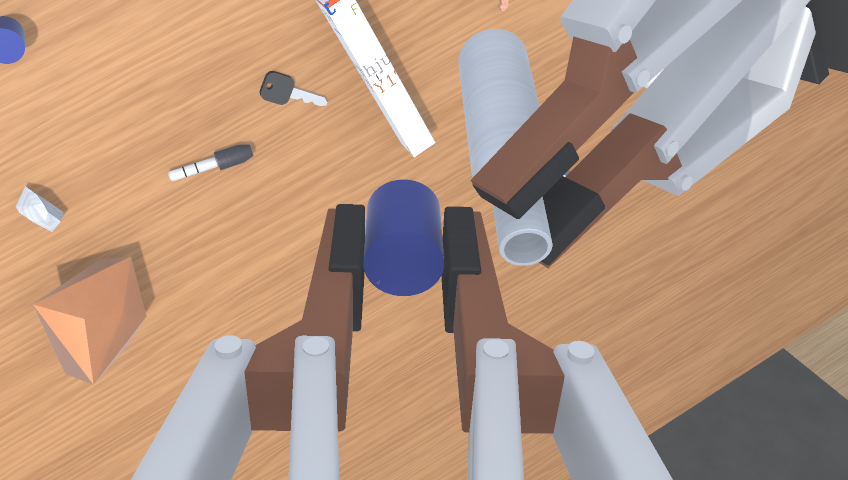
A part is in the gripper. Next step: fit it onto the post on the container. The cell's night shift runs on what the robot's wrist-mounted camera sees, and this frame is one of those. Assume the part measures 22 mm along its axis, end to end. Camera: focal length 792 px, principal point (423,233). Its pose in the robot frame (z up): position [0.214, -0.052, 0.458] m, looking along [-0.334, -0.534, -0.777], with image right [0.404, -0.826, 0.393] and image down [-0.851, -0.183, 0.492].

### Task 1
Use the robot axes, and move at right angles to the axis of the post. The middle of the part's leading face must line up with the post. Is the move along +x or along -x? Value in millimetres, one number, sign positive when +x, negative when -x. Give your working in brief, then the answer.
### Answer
Move right ≈ 29.9 mm, along [0.51, -0.77, 0.38]
Move farther from the camera ≈ 20.5 mm, along [-0.79, -0.60, -0.16]
x: 29.9 × 0.51 + 20.5 × -0.79 = -0.9 mm
Answer: -0.9
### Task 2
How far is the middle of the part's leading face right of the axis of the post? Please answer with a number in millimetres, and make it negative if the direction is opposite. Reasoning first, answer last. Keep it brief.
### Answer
Leading end at (403,210), post at (525,248)
Gap along the axis ≈ 2.2 mm
Pushed straight on, it lands at (403,204)
Its miss has a component of 117.1 px left
Scale that way ≈ 3.91 px/mm
Offset = 117.1 / 3.91 = 29.9 mm
Answer: -29.9
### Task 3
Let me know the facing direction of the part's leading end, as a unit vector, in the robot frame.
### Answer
[0.20, -0.32, -0.93]
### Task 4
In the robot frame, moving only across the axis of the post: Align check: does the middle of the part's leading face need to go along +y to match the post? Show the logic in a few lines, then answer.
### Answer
Move right ≈ 29.9 mm, along [0.51, -0.77, 0.38]
Move farther from the camera ≈ 20.5 mm, along [-0.79, -0.60, -0.16]
y: 29.9 × -0.77 + 20.5 × -0.6 = -35.3 mm
Answer: no
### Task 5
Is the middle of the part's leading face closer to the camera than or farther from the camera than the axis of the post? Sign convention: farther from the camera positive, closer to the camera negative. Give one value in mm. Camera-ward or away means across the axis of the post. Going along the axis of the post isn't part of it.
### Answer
-20.5
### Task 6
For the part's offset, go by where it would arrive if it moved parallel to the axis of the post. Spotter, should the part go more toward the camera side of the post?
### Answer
No
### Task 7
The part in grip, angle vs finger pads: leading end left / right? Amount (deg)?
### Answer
0°
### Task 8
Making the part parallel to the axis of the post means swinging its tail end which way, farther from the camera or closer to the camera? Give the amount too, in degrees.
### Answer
farther, 10°
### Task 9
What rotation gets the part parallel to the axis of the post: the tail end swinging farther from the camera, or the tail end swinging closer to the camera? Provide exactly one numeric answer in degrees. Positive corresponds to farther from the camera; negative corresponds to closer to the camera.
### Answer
10
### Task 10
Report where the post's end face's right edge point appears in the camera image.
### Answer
(552,245)
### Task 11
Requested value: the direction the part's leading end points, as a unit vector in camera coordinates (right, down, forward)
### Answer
[-0.02, -0.57, 0.82]
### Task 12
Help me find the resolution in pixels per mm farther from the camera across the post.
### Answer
2.6
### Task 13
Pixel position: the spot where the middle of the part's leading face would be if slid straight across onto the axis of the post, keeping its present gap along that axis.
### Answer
(527,254)
